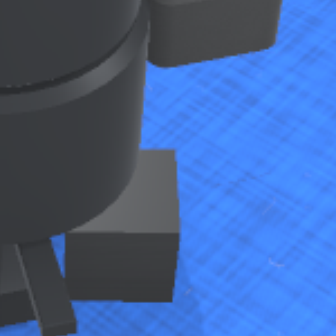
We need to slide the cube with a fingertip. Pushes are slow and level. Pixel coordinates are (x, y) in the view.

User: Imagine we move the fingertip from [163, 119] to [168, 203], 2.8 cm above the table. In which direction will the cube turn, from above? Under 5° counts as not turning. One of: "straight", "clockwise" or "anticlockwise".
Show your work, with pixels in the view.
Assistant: In the view, it goes mostly down.
The center of mass is at [119, 225]. Projected to the push's height, it's at [120, 204].
The push's line passes right of the center of mass.
Pushing down, right of the center of mass, turns it clockwise.
Answer: clockwise
